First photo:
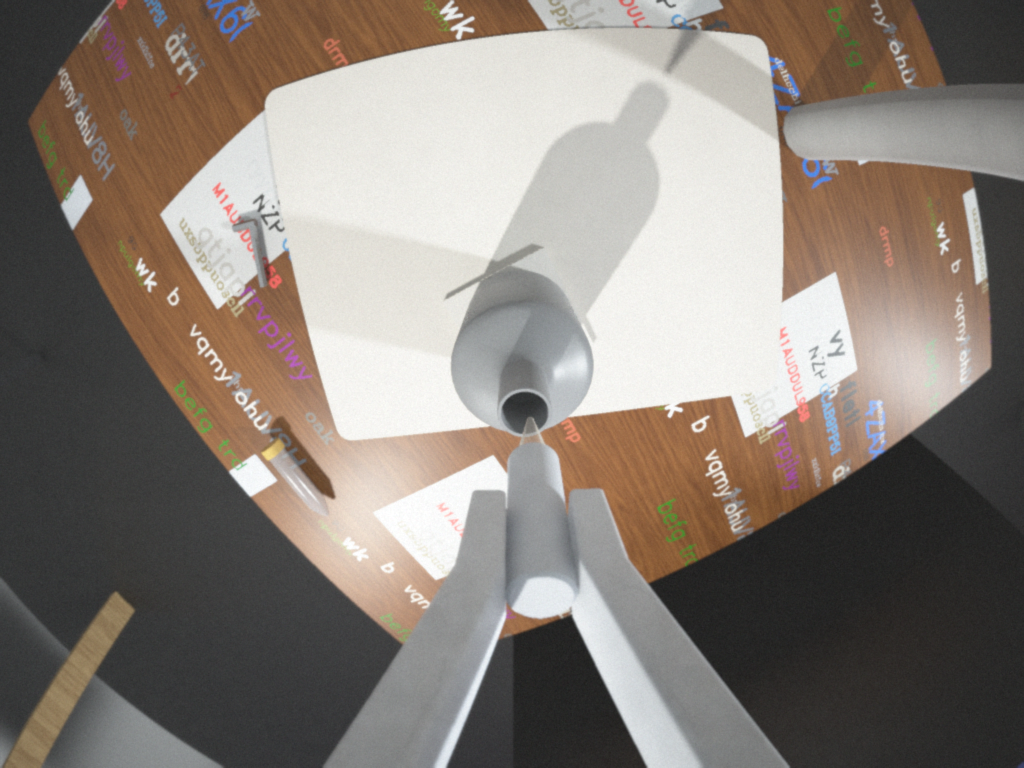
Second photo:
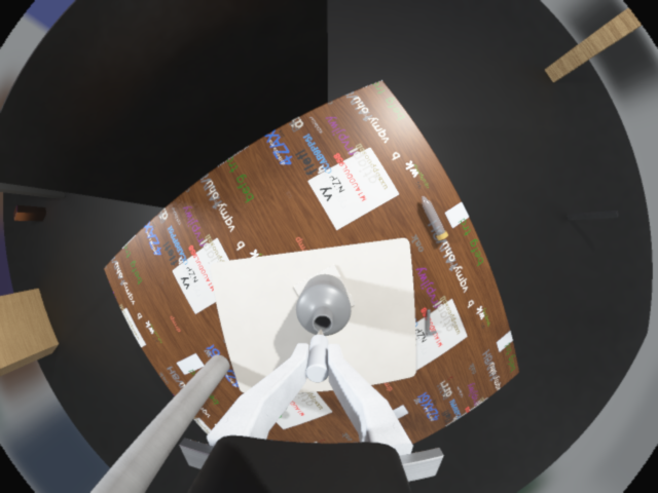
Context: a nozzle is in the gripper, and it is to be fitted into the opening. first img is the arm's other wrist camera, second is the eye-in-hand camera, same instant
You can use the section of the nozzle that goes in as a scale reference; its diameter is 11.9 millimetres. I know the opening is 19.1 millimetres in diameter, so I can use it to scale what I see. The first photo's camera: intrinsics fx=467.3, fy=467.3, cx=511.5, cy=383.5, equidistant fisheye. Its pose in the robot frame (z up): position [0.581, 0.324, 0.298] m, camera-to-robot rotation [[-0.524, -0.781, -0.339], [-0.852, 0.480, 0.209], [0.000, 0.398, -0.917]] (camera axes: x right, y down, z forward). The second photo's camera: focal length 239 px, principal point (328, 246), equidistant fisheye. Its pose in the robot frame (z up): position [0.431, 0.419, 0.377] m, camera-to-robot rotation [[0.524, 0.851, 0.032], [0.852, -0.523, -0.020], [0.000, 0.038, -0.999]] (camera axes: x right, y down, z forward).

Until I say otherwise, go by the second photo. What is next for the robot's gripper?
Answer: Move the nozzle 3.3 mm toward the viewer. Then push it straight in.
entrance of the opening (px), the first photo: (524, 413)
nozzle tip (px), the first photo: (530, 419)
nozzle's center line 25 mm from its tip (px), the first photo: (532, 455)
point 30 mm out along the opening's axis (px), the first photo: (526, 453)
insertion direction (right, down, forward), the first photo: [0.00, -0.40, 0.92]
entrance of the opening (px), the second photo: (322, 323)
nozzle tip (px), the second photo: (320, 330)
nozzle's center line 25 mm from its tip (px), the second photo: (319, 340)
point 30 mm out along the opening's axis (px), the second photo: (321, 334)
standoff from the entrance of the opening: 11.3 mm
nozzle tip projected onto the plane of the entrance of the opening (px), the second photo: (321, 326)
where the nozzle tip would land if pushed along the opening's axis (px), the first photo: (529, 406)
